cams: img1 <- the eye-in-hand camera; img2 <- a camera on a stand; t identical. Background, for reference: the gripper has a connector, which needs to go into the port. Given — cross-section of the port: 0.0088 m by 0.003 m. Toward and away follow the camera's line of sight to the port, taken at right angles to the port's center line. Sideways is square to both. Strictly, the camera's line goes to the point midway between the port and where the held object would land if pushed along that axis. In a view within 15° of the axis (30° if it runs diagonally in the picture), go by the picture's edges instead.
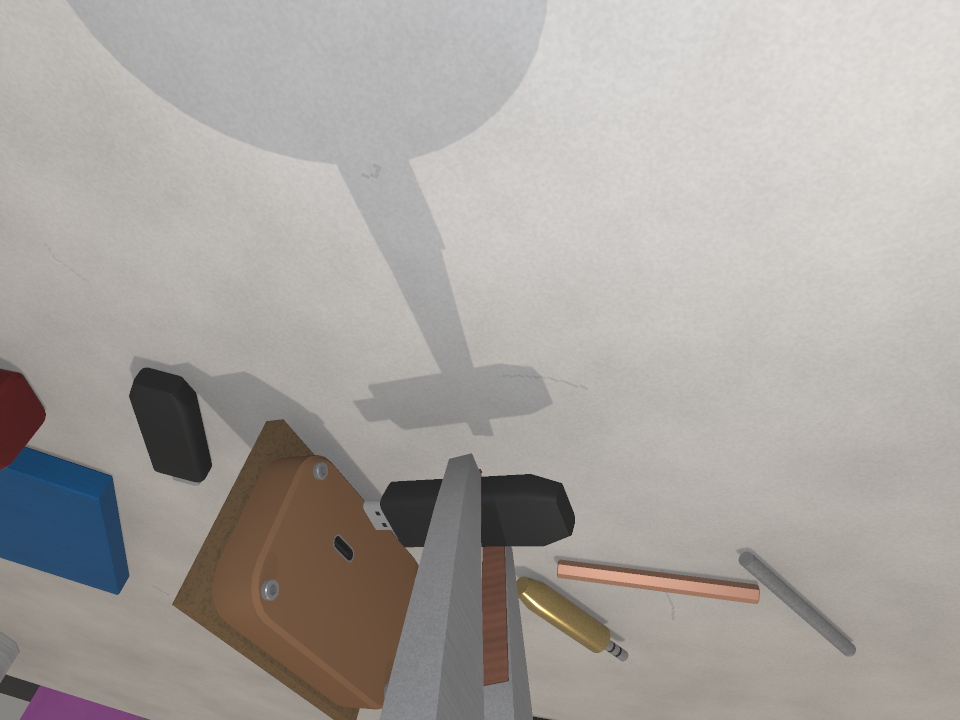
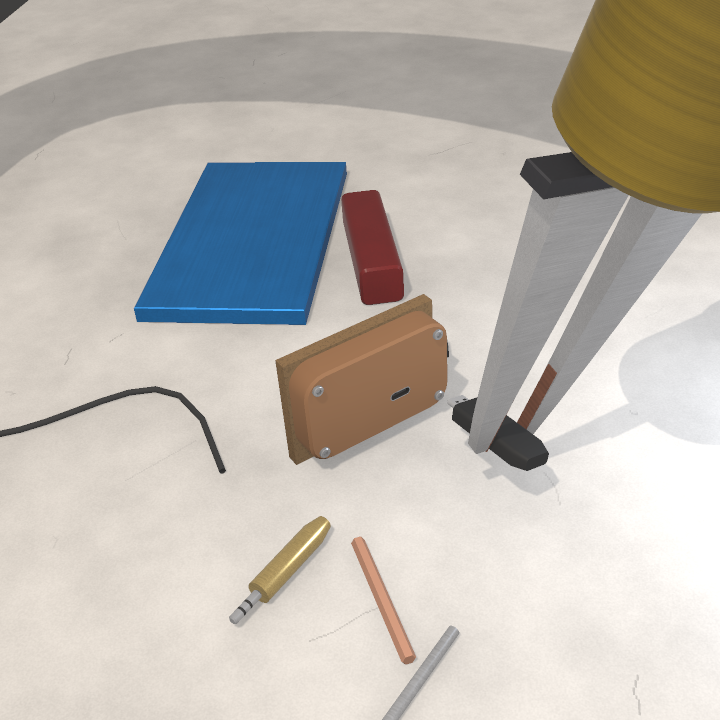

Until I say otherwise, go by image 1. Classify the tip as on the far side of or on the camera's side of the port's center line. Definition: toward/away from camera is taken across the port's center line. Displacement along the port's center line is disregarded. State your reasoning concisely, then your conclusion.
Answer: Image 1: tip at x=371, y=515, port at x=343, y=548
Image 2: tip at x=455, y=399, port at x=400, y=393
Let g be the gap along the axis, d the offset away from image 1's camera, and s the offset downward in image 1
s ≈ -7.3 mm
In image 1 it looks 5.9 mm out along the axis: 0.81 g + 0.59 d + 0.01 s = 5.9
In image 2 it looks -12.1 mm across the axis (down is positive): 1.0 d - 0.03 s = -12.1
Solving: g = 16.3 mm, d = -12.3 mm
Answer: Camera's side
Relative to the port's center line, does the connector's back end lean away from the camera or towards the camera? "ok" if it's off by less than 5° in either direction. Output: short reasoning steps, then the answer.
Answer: If it were straight, the connector would be seen about 56° from end-on
It's seen about 55° from end-on
Its back end leans 56 - 55 = 1° towards the camera, so its tip points away from the camera
Answer: ok
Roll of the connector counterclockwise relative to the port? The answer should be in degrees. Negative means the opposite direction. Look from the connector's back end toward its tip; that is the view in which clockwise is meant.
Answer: -11
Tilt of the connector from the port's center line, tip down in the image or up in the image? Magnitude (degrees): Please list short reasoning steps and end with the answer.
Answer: Tip at x=371, y=515
30 mm back along its center line: x=491, y=511
If it were straight, that would be at x=492, y=509
The difference has a component of 2.2 px down in the image
At about 4.94 px/mm, that's 2.2 / 4.94 = 0.4 mm
Its back end leans asin(0.4 / 30) = 1° that way, so its tip points up in the image
Answer: Up, 1°
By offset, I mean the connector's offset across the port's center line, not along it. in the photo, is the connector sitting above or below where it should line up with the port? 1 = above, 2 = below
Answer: 1
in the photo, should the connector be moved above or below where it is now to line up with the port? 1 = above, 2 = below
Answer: 2
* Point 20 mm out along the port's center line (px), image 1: x=413, y=546
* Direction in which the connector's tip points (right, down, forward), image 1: [-0.89, 0.12, 0.43]
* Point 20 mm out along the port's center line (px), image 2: x=431, y=420
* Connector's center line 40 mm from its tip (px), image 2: x=525, y=452
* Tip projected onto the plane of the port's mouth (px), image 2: x=429, y=378
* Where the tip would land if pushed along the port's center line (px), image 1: x=312, y=518
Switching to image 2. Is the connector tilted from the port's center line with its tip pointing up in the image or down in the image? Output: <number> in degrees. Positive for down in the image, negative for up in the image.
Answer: 1
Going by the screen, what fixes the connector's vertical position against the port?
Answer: Bring it lower
